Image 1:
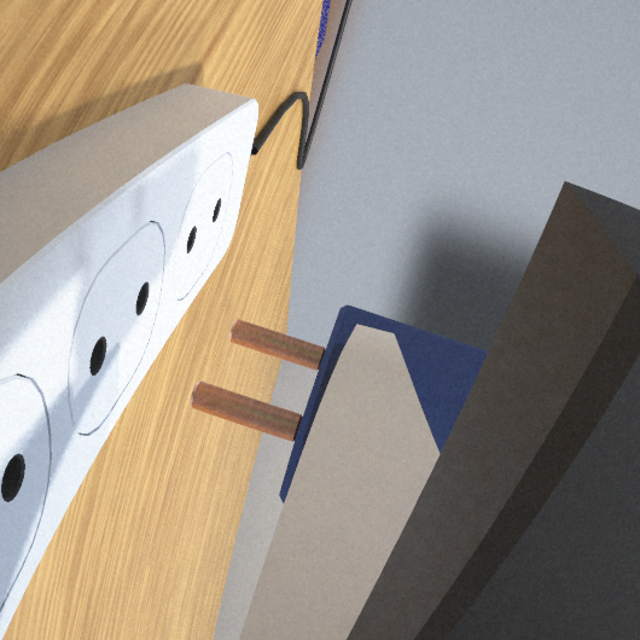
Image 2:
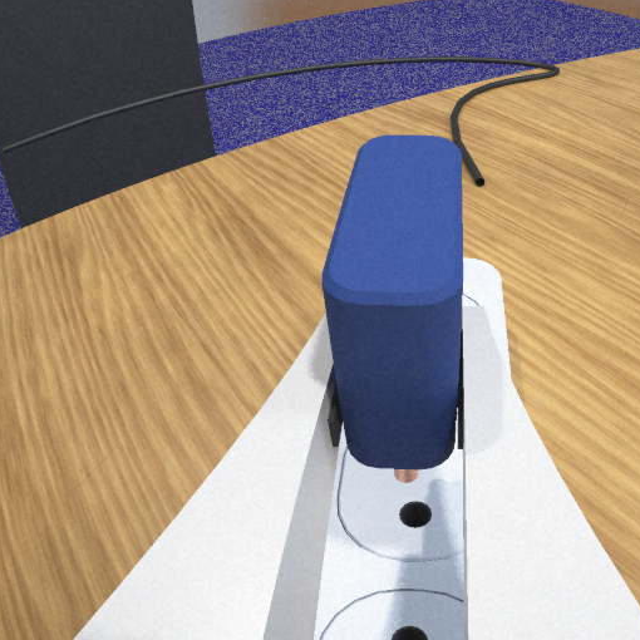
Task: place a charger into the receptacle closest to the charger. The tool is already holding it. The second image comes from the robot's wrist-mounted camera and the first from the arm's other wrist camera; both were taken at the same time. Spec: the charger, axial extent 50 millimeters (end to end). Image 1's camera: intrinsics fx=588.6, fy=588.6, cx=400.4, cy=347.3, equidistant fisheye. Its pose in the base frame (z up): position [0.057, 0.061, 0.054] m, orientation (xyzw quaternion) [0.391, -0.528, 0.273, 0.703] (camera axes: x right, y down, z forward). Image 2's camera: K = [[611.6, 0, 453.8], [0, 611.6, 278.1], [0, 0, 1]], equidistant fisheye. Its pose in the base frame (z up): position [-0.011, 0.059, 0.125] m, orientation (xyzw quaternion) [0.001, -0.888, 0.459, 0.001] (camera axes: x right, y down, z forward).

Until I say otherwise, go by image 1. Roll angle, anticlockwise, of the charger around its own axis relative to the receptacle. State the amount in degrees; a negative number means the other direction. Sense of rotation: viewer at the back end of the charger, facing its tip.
0
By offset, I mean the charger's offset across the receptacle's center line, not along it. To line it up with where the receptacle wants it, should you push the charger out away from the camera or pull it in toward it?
Push out
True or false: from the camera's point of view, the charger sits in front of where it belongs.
True
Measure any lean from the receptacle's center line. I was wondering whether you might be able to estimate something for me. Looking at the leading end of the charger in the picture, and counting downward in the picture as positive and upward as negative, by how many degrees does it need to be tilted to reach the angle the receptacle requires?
+3°
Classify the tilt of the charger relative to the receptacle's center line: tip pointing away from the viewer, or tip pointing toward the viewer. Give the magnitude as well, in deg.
away, 1°
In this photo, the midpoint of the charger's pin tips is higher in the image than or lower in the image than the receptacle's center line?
lower
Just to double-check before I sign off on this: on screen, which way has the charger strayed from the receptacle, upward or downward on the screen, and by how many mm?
Downward, 1 mm
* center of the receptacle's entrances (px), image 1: [121, 325]
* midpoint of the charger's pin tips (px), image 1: [214, 359]
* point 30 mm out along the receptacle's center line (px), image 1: [285, 371]
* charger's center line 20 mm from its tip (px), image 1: [329, 397]
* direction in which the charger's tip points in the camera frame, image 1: [-0.95, -0.31, -0.11]
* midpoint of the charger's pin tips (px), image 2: [409, 431]
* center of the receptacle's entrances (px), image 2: [417, 476]
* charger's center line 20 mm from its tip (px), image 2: [406, 356]
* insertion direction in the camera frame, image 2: [0.00, 0.82, 0.58]
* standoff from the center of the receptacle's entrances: 18 mm
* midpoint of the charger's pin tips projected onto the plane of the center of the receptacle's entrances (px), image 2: [413, 487]
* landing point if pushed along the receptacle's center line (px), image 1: [115, 330]
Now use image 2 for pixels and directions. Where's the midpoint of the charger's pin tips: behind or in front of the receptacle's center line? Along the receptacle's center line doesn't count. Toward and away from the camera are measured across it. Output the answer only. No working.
in front
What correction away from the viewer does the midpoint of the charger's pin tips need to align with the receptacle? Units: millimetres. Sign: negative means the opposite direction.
3
